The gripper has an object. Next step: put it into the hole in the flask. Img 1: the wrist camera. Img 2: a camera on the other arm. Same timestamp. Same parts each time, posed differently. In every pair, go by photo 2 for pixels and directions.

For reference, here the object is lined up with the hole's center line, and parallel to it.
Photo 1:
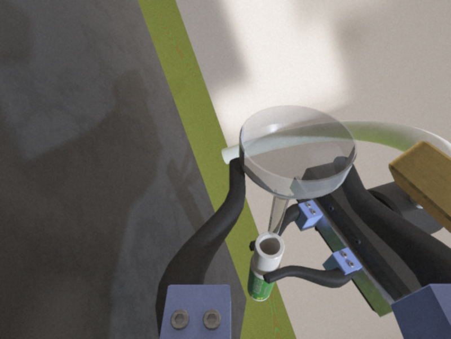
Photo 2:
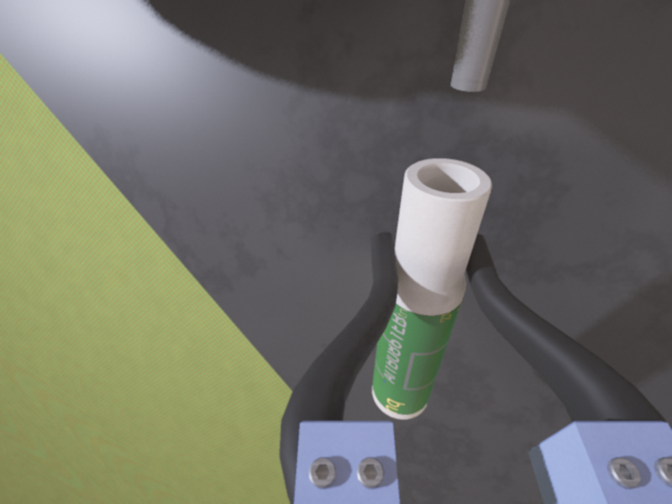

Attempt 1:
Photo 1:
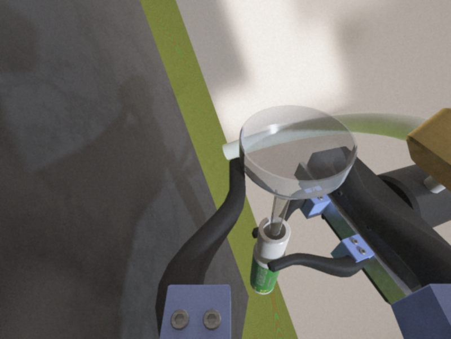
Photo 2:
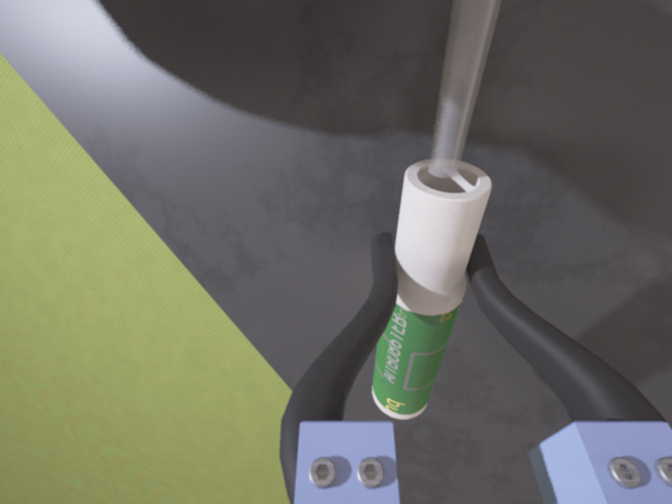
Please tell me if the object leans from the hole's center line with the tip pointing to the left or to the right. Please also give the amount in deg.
0.3 deg right

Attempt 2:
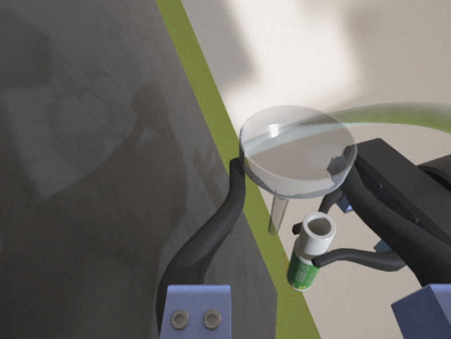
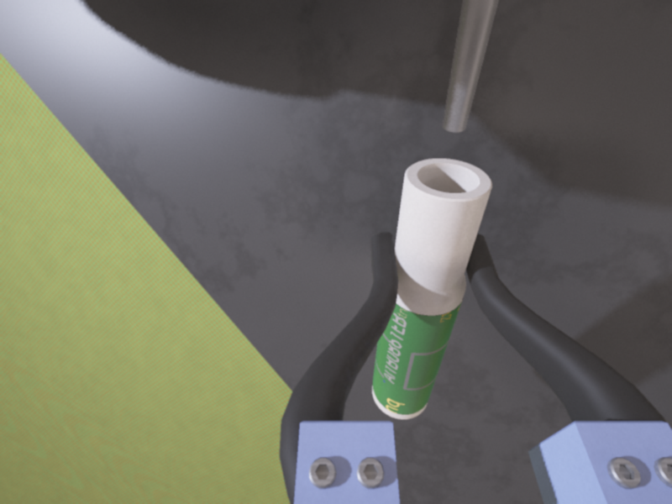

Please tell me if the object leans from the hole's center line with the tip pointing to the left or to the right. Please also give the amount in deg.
0.1 deg right

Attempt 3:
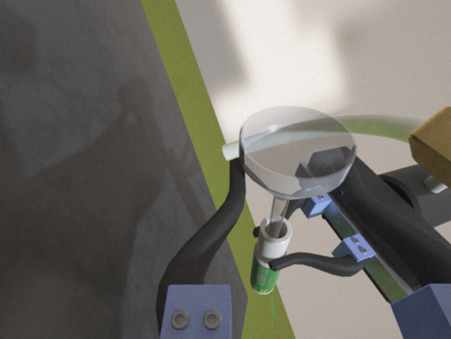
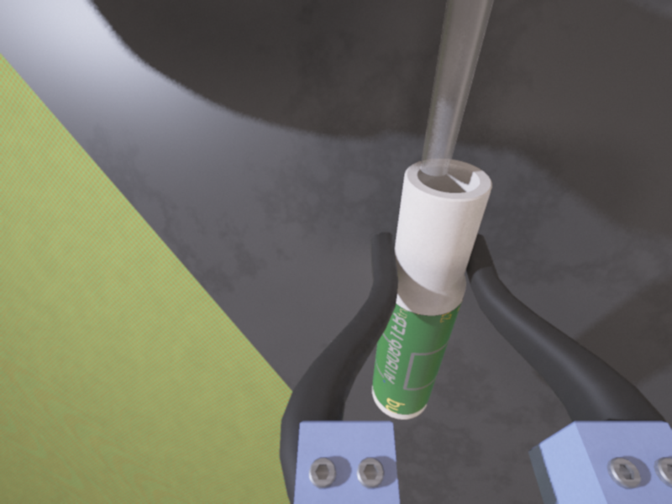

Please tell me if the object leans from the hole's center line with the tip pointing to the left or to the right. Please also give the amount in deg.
1.0 deg left
